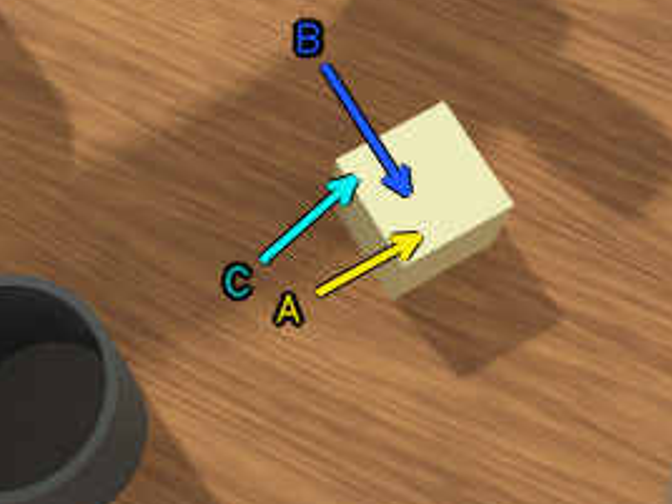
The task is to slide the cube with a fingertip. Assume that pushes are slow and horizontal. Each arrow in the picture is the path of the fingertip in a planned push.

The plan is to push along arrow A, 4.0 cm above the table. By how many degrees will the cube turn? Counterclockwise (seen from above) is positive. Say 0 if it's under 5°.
18
